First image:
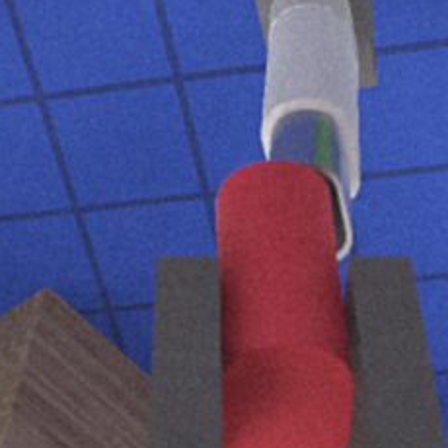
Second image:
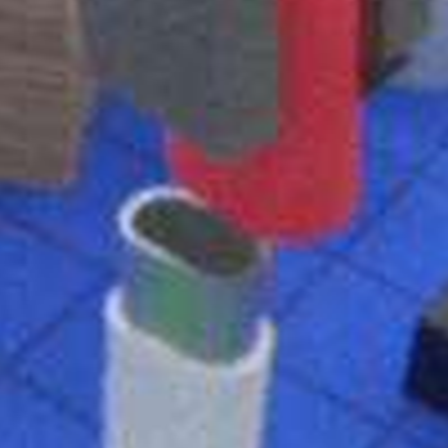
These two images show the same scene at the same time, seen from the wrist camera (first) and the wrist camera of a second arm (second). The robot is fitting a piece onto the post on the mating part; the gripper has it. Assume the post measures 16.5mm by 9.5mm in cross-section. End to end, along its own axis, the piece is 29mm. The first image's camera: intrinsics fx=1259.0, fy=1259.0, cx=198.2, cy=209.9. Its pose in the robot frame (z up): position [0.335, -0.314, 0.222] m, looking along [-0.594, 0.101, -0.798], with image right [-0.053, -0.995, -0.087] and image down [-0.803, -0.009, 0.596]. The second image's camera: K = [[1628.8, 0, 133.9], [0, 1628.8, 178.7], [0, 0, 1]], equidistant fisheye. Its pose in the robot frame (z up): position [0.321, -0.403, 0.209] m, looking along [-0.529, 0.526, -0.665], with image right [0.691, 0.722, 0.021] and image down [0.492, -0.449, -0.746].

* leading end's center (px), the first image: [272, 225]
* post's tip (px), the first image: [309, 216]
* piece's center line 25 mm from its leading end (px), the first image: [283, 381]
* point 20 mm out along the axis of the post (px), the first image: [306, 320]
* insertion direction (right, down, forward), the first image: [0.09, -0.60, 0.80]
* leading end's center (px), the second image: [262, 179]
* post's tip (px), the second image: [194, 234]
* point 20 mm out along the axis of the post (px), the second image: [204, 83]
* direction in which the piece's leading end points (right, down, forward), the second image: [0.09, 0.74, 0.67]
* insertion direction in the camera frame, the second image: [-0.02, 0.75, 0.67]
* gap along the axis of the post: 8 mm
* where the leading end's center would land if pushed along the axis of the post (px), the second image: [256, 238]
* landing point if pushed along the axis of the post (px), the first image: [275, 185]
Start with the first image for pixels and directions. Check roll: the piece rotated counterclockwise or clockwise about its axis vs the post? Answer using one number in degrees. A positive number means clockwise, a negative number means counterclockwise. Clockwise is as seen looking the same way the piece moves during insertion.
12.0
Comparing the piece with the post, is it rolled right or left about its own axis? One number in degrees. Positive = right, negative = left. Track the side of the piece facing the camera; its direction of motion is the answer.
12.0
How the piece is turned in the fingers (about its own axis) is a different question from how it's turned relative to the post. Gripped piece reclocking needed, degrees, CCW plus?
-1.7°
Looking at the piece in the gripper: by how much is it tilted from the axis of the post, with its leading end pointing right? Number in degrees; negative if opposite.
-4.9
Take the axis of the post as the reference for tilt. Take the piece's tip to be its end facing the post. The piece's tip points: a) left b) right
a
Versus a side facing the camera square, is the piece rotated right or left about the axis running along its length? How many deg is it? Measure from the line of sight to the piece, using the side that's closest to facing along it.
right, 3.4°
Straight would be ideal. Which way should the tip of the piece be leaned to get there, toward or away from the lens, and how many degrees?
Away from the lens, 4.0°
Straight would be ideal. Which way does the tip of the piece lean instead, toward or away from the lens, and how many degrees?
Toward the lens, 4.0°
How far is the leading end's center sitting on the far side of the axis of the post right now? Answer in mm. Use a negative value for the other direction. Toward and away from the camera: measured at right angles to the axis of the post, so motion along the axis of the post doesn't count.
-5
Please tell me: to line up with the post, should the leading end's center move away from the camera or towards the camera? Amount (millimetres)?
away, 5 mm
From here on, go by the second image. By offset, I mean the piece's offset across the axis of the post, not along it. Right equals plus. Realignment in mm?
-6 mm
